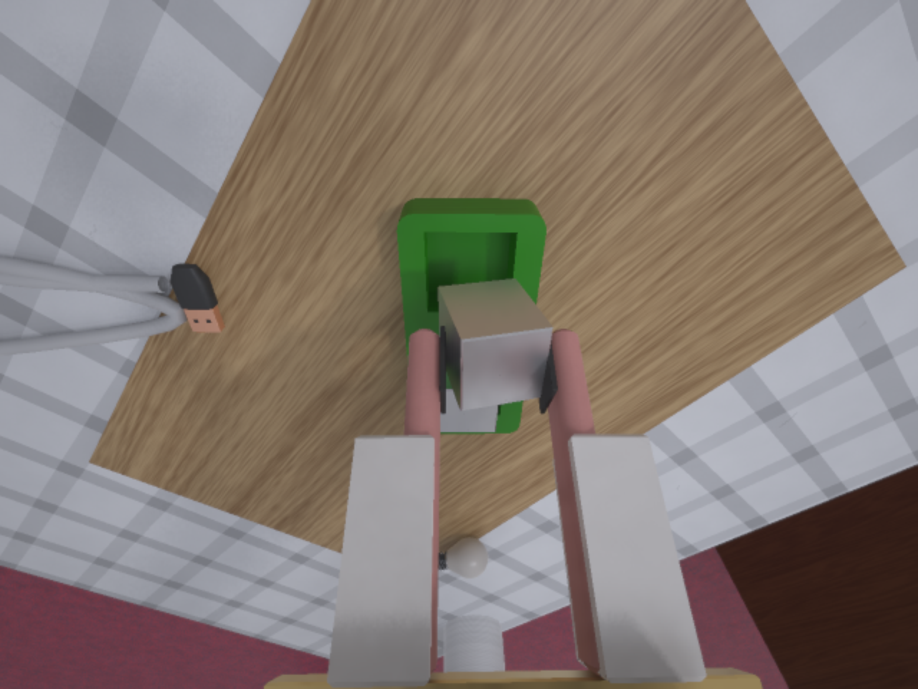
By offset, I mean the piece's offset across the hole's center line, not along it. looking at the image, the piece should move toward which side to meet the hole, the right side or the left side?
the left side
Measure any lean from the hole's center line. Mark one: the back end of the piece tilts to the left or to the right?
right
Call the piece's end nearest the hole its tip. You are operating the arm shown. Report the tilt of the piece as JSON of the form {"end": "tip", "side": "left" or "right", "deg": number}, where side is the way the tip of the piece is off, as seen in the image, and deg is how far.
{"end": "tip", "side": "left", "deg": 13}
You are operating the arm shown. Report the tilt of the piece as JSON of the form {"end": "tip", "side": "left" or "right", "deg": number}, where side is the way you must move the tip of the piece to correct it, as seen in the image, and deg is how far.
{"end": "tip", "side": "right", "deg": 13}
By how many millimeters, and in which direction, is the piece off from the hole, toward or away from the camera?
5.2 mm away from the camera
